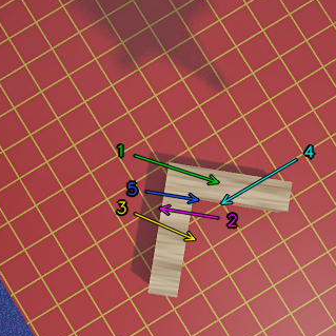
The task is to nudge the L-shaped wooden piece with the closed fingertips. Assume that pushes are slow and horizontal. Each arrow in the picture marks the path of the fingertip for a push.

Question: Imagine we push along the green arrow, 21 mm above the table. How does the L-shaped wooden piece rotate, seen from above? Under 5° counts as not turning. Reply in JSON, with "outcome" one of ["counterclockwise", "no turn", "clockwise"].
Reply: {"outcome": "clockwise"}
